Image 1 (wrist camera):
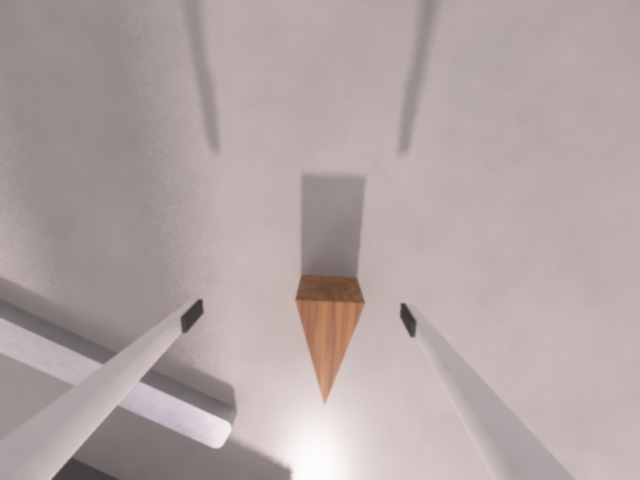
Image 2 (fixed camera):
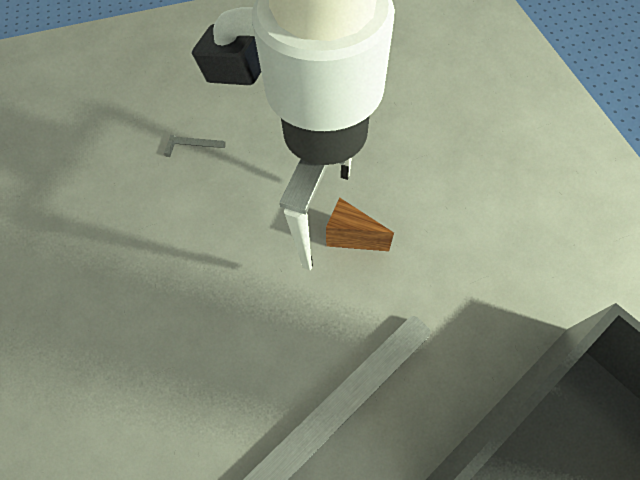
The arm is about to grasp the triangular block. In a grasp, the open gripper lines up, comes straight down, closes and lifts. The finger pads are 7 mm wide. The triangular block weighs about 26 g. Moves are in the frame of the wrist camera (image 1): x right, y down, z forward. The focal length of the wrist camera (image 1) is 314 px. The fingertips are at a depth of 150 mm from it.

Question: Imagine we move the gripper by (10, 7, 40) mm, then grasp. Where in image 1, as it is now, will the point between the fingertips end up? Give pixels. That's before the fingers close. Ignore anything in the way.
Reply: (321, 305)

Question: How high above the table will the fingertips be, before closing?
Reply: 12 mm

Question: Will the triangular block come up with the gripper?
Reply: Yes.

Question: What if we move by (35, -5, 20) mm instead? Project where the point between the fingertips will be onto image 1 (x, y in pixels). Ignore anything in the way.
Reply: (367, 291)

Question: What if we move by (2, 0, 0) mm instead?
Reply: (305, 307)
